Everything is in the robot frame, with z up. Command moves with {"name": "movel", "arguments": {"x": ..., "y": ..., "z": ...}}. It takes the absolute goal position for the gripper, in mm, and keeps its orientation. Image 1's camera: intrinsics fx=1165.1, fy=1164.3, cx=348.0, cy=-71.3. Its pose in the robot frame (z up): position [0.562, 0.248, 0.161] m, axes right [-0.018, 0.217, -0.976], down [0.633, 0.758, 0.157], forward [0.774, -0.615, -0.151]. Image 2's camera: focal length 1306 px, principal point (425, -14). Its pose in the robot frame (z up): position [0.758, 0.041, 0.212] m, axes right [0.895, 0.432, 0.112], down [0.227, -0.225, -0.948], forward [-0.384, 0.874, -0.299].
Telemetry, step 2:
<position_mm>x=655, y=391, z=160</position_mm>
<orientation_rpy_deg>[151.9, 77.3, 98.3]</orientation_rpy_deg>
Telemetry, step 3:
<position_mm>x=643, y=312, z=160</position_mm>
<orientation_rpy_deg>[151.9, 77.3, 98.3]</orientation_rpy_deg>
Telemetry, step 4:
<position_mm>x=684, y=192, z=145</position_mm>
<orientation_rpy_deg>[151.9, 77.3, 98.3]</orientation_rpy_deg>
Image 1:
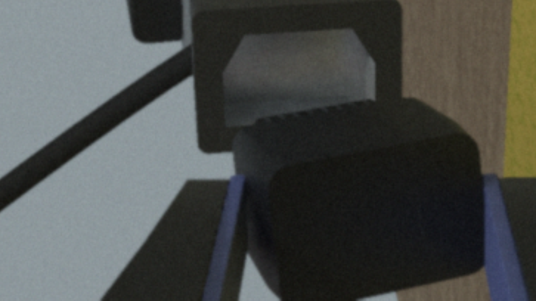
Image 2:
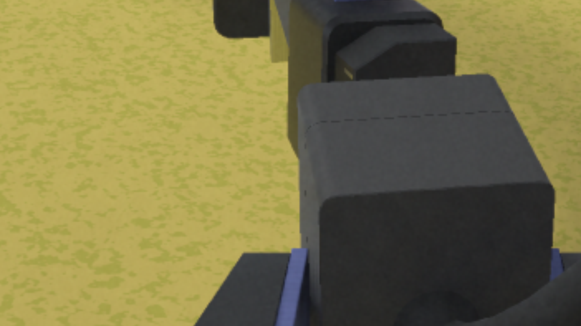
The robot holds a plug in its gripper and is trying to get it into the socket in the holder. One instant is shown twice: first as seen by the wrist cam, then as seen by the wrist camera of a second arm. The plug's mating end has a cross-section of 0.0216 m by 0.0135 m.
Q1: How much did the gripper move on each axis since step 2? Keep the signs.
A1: x=29, y=-199, z=-15

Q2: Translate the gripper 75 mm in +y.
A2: {"name": "movel", "arguments": {"x": 684, "y": 267, "z": 145}}

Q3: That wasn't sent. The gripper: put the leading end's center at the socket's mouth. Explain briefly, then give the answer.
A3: Now at x=684, y=192, z=145
Move by x=8, y=-18, z=-1
x: 684 + 8 = 692
y: 192 - 18 = 174
z: 145 - 1 = 144
Answer: {"name": "movel", "arguments": {"x": 692, "y": 174, "z": 144}}

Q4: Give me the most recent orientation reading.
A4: [151.9, 77.3, 98.3]
